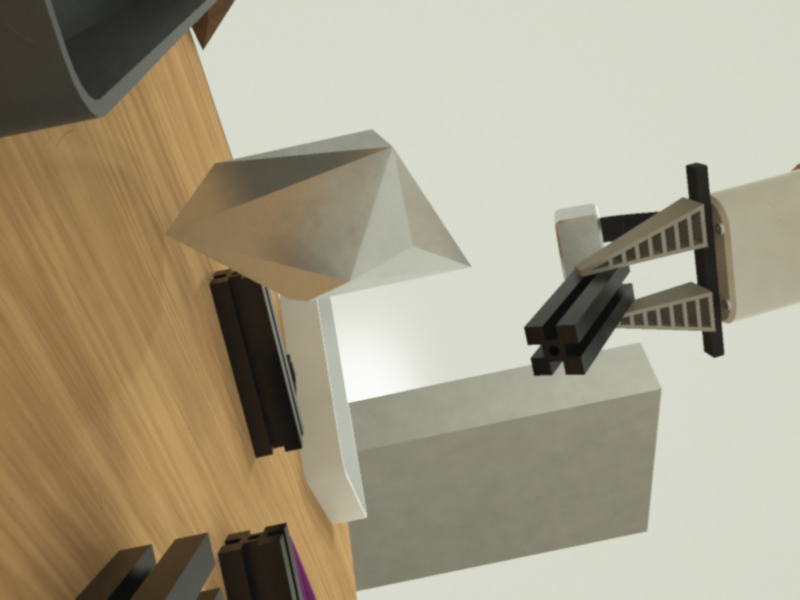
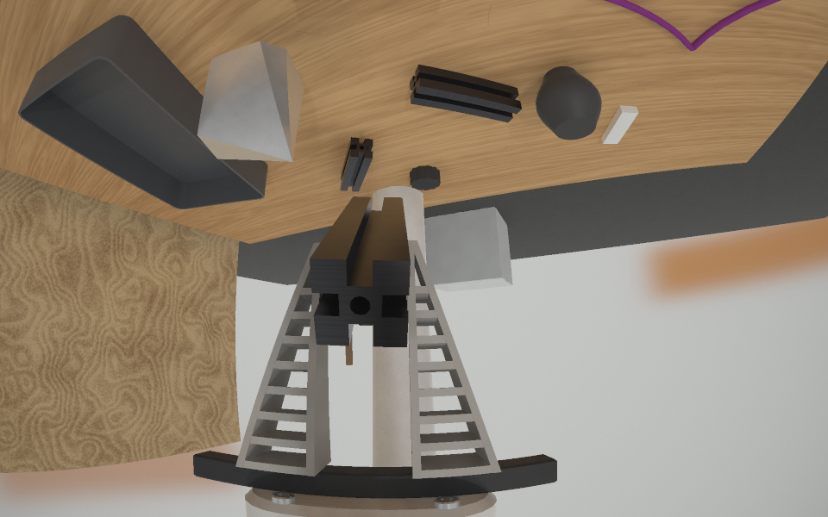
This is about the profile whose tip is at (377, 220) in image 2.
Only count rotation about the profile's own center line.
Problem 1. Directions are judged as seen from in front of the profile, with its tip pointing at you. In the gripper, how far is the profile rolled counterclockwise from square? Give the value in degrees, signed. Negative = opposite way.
+2.9

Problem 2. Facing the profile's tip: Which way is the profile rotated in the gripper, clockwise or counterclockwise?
counterclockwise

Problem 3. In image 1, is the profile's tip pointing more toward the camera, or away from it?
toward

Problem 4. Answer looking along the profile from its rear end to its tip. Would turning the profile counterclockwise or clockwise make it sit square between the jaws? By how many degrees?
counterclockwise, 2.9°
